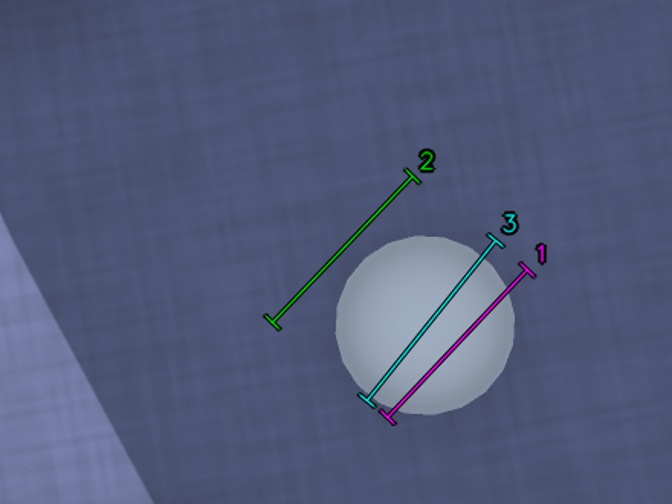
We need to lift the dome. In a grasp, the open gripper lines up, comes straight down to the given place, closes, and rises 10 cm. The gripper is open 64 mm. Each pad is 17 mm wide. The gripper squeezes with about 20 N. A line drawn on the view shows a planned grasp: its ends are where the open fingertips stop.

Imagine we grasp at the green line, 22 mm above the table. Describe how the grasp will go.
The fingers miss it, and close on air.
